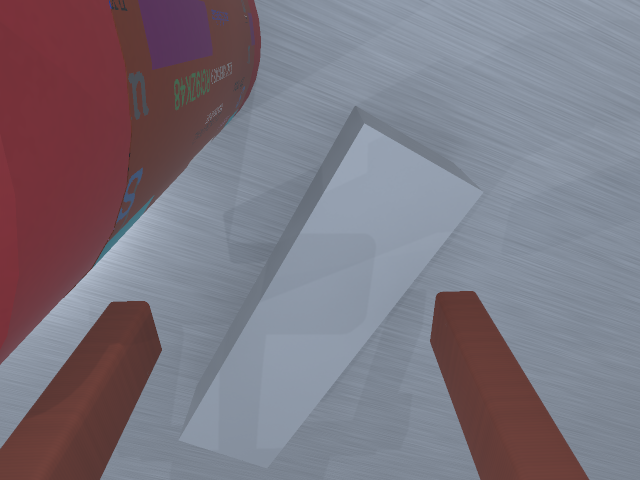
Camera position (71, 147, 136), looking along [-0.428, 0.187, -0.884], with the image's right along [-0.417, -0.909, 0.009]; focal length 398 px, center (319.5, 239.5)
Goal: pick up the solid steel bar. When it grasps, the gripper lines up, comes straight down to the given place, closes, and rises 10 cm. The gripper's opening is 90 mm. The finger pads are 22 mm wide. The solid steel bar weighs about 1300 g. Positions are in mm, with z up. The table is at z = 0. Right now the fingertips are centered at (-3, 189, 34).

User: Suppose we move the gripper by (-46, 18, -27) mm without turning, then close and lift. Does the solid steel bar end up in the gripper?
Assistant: No.

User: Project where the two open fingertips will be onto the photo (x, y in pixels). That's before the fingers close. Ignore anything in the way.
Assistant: (205, 374) and (407, 368)
